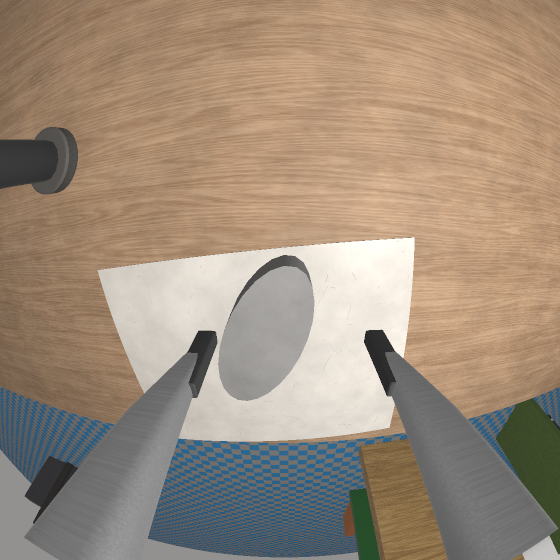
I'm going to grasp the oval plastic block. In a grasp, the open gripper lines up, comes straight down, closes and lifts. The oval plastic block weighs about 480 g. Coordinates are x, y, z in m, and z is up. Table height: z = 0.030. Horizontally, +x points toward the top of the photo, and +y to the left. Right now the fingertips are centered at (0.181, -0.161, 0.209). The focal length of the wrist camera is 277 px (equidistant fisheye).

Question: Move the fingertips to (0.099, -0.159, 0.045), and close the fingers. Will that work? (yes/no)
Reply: no

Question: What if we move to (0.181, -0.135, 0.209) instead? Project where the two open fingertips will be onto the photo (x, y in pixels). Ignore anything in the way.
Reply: (169, 334) and (313, 337)

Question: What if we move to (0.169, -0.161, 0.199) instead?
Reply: (223, 346) and (357, 346)
